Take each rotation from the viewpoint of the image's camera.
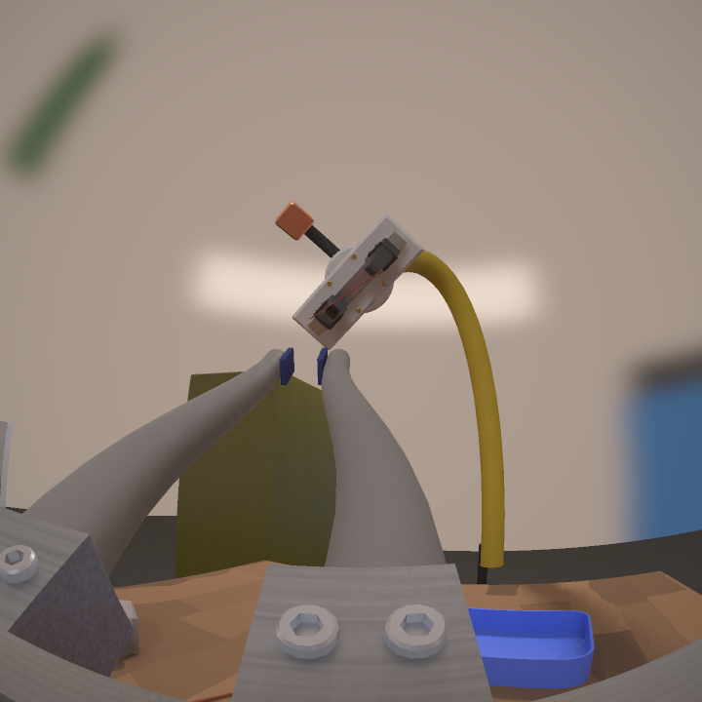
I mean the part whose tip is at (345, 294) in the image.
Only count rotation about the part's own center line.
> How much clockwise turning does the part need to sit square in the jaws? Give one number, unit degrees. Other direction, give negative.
-13
